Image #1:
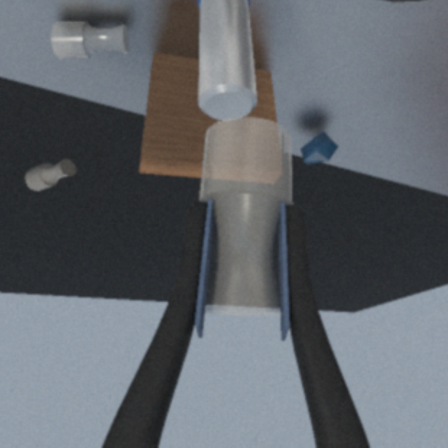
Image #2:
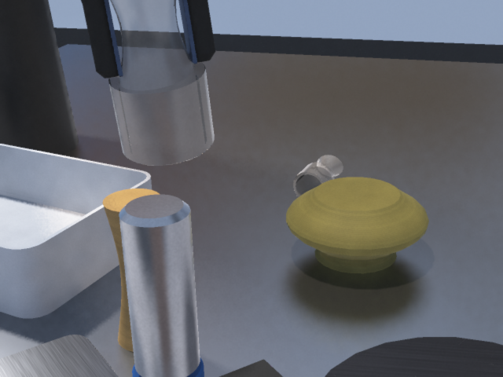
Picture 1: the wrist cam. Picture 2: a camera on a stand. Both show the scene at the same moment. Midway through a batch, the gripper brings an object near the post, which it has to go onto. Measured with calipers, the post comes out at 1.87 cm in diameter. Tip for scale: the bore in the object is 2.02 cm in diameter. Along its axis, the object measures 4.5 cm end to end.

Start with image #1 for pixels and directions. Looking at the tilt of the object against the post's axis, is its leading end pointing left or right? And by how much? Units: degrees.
Right, 5 deg
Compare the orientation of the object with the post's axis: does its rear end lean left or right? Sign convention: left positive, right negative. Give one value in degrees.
5
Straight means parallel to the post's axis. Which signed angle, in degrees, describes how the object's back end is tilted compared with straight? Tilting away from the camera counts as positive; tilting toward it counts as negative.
+7°
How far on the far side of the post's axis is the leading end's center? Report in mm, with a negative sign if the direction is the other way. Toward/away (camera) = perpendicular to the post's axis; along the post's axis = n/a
-5
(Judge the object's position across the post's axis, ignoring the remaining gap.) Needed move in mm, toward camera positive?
-5 mm
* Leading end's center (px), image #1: [248, 136]
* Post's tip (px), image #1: [228, 106]
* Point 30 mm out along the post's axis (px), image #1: [231, 194]
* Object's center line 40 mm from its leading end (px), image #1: [242, 289]
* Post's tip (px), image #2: [154, 206]
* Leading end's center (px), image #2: [168, 143]
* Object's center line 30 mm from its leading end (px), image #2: [150, 34]
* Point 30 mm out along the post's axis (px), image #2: [145, 95]
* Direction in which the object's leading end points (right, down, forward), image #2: [0.09, 0.85, 0.52]
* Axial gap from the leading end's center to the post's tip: 15 mm
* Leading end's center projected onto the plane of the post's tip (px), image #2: [172, 195]
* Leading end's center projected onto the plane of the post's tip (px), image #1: [245, 95]
